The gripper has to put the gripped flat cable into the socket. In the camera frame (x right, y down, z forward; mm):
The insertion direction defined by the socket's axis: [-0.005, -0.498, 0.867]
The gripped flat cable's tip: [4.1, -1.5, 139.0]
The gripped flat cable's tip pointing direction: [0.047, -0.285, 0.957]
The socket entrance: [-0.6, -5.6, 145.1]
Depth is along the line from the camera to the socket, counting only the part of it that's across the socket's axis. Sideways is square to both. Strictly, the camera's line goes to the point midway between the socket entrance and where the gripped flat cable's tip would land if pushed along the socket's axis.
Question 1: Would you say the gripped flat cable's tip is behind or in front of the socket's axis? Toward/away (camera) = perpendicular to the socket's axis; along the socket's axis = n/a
Behind
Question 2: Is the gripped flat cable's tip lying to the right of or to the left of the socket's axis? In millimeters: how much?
4.7 mm right
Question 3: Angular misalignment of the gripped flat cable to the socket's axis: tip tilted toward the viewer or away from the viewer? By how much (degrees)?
13.4° away
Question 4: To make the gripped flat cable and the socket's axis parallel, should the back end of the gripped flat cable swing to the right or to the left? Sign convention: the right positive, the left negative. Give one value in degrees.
2.5
